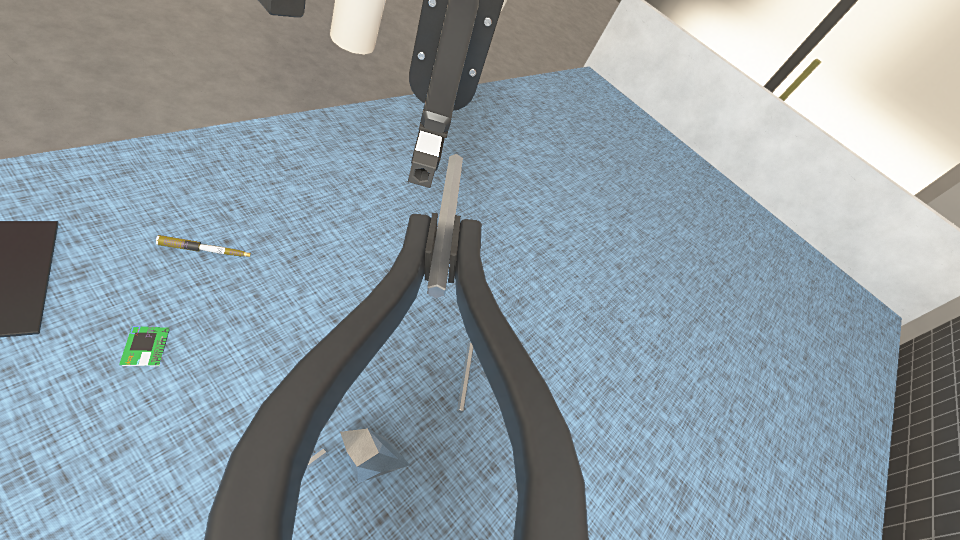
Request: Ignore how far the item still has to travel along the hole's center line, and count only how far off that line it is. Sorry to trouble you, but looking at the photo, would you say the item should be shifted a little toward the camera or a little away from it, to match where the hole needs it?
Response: away
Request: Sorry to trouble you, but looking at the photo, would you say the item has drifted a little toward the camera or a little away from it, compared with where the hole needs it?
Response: toward
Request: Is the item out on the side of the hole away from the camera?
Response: No
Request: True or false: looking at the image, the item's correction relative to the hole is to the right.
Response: False
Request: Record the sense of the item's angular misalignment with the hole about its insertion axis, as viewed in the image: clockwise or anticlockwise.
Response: anticlockwise
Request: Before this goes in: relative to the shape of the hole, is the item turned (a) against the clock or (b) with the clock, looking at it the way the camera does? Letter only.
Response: a
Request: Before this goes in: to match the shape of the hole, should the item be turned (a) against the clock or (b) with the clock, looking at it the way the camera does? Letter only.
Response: b
